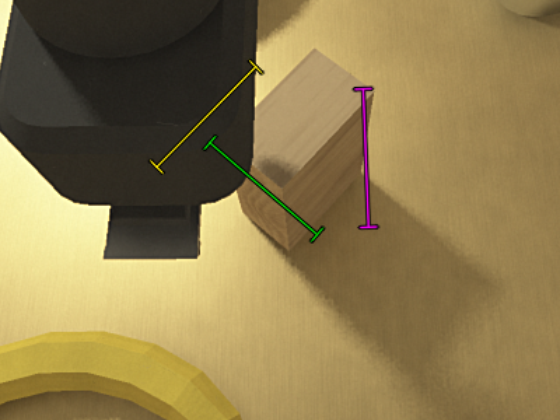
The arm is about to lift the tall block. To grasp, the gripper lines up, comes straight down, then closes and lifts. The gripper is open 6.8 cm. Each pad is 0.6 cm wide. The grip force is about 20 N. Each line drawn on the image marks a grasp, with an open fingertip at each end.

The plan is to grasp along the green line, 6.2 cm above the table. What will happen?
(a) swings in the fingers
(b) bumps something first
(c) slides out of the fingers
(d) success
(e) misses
d
